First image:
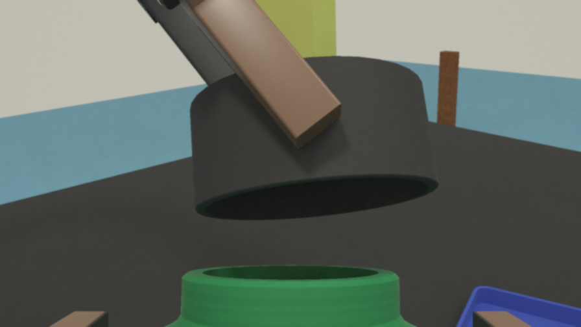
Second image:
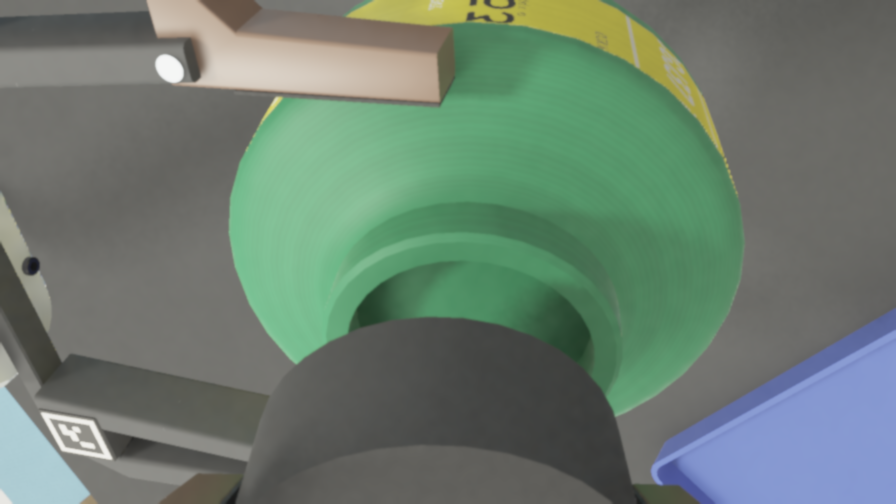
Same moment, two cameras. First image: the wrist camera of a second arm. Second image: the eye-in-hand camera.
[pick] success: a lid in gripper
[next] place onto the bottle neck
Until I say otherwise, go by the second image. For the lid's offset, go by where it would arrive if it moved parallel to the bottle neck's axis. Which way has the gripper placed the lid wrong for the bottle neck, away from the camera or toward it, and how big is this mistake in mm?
Away from the camera, 7.0 mm.

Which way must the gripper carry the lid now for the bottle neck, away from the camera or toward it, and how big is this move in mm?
Toward the camera, 7.0 mm.

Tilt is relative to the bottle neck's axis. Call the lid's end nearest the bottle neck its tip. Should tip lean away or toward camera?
toward

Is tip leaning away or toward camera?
away

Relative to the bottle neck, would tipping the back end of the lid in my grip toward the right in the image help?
No

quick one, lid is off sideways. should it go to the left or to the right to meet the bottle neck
to the right

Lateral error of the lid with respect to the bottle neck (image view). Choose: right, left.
Left

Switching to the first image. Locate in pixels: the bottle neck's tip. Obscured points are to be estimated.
(290, 271)

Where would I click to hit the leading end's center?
(316, 202)

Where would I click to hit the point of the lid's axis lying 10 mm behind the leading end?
(312, 164)

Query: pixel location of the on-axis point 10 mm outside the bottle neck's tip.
(290, 232)

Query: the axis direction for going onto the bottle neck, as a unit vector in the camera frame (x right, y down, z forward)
[0.00, 0.99, -0.13]

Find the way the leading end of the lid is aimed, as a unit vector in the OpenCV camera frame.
[0.09, 0.97, -0.23]

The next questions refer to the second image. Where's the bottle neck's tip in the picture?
(469, 357)

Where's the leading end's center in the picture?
(439, 459)

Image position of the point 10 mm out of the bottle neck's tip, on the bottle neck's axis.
(464, 399)

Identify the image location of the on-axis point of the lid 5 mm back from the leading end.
(438, 482)

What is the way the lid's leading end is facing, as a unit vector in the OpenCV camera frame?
[0.01, -0.54, 0.84]

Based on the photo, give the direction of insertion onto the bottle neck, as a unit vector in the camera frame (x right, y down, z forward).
[0.10, -0.61, 0.78]

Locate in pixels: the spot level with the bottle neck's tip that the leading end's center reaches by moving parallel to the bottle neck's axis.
(449, 381)

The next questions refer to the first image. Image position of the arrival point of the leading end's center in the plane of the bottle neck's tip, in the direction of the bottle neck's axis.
(316, 272)

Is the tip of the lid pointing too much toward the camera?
Yes

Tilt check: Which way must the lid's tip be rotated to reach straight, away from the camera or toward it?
The tip must be rotated 5° away from the camera.

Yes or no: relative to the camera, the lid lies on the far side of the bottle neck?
No

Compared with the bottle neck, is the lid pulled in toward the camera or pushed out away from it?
Pulled in
